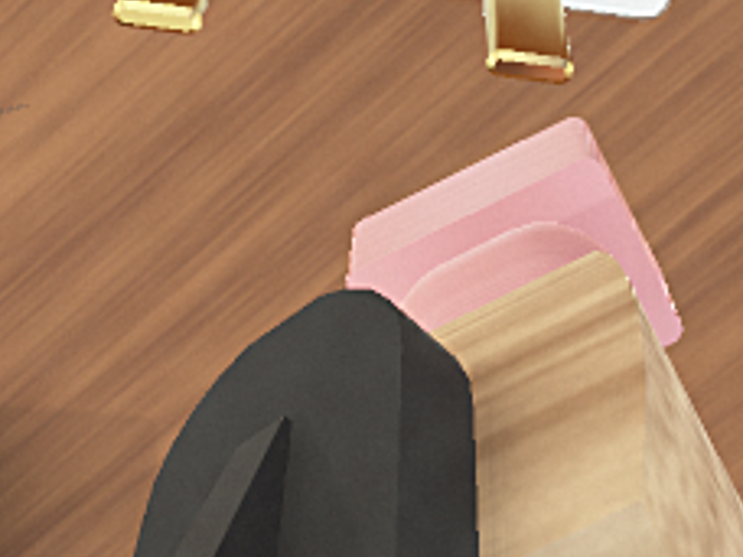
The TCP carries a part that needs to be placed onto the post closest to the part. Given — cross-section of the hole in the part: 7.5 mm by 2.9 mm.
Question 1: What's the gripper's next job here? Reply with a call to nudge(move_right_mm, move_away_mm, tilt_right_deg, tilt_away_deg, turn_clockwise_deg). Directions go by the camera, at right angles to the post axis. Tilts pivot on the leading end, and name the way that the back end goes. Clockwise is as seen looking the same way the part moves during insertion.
nudge(2.8, -7.4, -2, 11, 35)

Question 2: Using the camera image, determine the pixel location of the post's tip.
(530, 70)

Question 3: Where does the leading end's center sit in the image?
(507, 252)

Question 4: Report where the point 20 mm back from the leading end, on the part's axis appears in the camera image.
(521, 348)

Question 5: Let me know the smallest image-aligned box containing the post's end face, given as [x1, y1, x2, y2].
[494, 59, 565, 80]

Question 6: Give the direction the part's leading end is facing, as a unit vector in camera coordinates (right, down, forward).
[-0.03, -0.14, 0.99]

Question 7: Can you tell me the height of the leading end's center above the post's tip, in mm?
16.4

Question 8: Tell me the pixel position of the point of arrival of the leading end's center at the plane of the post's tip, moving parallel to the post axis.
(502, 156)

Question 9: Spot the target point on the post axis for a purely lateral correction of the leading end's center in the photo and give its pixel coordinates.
(538, 158)
